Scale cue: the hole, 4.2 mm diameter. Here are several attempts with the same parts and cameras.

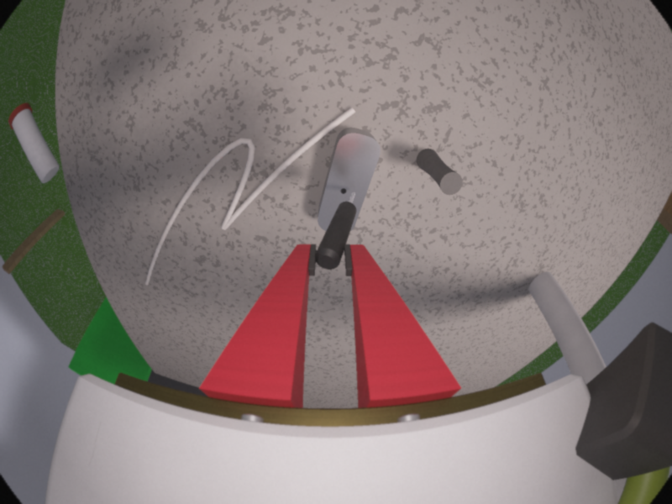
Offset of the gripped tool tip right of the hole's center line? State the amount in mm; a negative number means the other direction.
+7
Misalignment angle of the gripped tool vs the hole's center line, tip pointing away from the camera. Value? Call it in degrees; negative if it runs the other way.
+5
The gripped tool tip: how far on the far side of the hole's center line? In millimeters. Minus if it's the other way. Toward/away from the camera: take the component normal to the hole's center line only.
0
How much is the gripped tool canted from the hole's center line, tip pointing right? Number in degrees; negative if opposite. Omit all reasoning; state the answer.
+12
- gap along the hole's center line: 4 mm

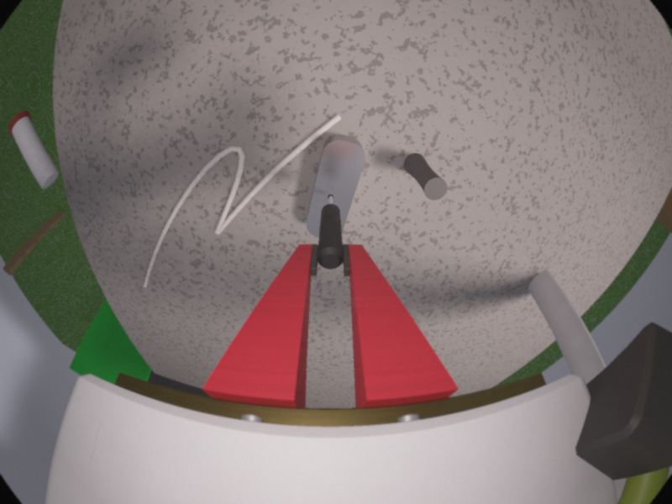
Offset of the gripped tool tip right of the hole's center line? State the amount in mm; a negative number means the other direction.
0
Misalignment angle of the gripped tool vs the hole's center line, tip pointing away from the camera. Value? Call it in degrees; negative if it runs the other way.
+6
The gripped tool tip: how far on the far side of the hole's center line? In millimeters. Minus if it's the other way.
-3
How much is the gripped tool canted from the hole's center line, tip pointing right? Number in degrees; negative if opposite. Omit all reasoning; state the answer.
0
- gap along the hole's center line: 4 mm

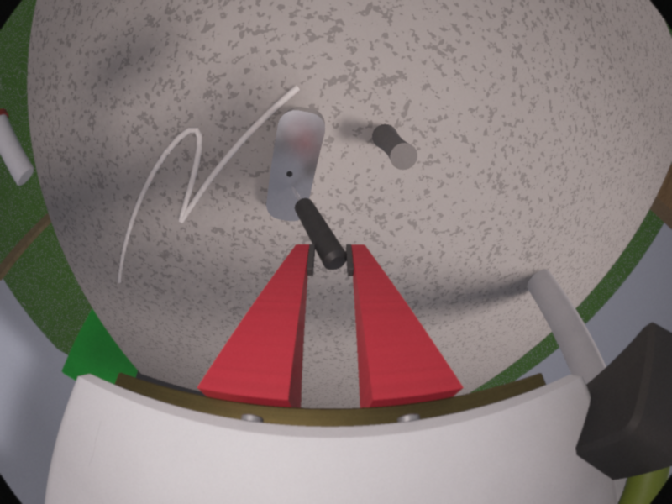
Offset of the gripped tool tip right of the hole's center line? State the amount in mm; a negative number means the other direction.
+4
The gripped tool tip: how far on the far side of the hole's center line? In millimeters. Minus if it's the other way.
+8
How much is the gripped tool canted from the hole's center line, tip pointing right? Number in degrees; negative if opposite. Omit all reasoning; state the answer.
-19
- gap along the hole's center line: 0 mm

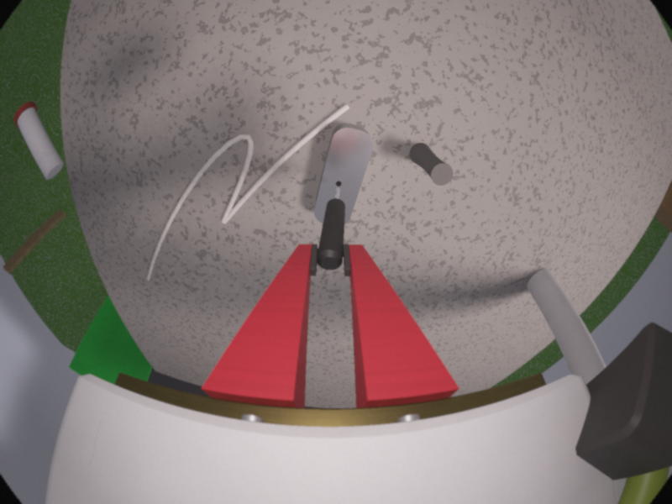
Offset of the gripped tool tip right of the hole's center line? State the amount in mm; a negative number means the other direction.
0
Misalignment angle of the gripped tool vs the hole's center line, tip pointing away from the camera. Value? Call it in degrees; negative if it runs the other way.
+1
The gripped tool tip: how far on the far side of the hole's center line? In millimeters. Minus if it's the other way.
-2
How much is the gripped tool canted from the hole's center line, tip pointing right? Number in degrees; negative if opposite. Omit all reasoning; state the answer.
+4
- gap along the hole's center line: 11 mm

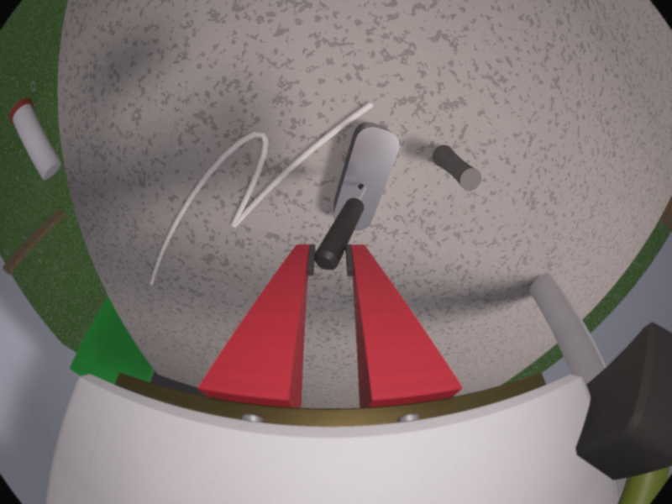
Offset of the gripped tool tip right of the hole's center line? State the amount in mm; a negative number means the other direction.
+3
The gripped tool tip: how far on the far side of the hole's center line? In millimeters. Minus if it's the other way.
-1
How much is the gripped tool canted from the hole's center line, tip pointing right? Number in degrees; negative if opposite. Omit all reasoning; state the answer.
+19
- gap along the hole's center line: 3 mm
